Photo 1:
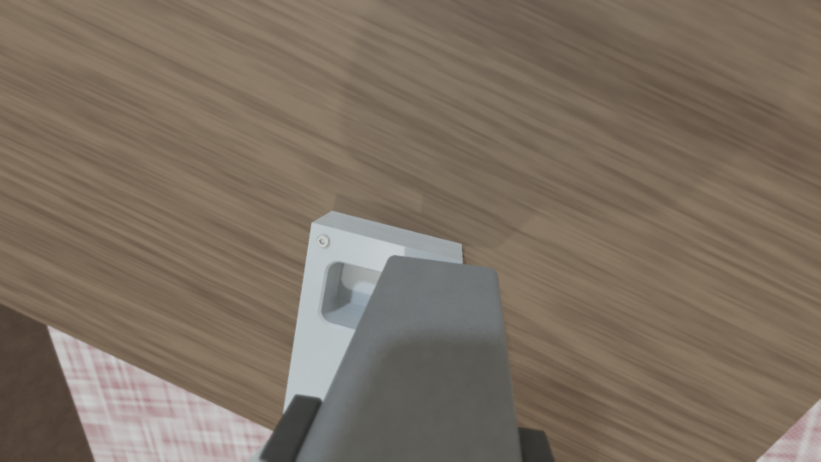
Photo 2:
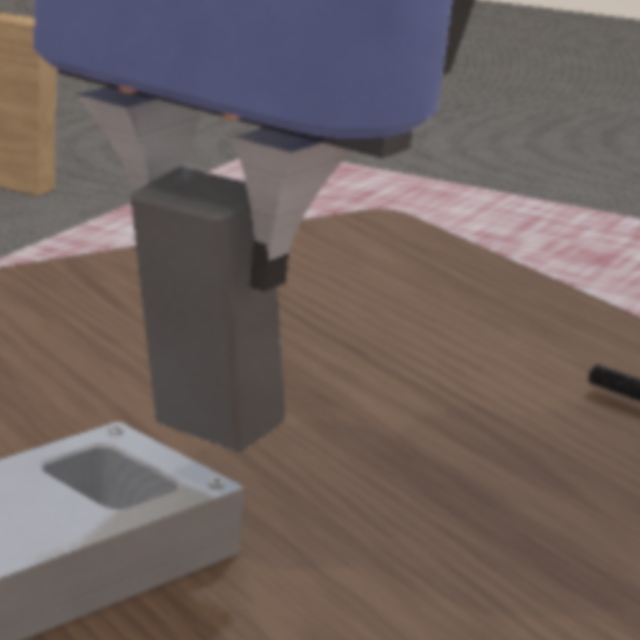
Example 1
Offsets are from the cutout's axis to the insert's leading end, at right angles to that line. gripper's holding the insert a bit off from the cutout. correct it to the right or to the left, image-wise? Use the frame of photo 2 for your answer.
to the left
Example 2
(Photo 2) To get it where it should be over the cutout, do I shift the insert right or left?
left
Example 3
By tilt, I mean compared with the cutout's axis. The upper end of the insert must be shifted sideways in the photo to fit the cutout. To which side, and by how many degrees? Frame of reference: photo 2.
Right, 7.4°
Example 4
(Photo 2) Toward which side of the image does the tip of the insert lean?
Right
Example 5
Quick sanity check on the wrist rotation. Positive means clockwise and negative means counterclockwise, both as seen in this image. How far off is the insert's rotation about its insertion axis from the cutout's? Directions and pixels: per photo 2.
-8.1°
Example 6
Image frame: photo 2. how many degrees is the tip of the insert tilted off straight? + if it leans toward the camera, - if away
-6.6°
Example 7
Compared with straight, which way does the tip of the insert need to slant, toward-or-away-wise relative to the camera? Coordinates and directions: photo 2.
Toward the camera
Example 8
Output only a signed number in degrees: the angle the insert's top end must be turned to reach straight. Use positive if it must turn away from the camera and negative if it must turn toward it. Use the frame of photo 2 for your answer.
6.6
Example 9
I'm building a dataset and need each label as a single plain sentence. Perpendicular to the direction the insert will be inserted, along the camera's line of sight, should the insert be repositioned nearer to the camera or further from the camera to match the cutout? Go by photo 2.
It should be repositioned further from the camera.
